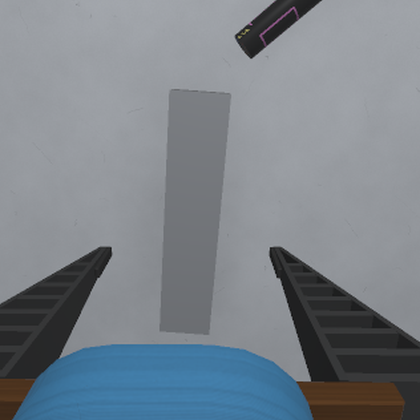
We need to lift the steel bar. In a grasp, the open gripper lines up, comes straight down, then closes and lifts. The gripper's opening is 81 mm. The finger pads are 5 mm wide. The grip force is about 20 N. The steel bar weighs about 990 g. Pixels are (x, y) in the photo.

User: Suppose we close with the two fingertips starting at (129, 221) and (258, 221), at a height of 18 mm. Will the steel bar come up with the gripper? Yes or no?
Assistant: Yes
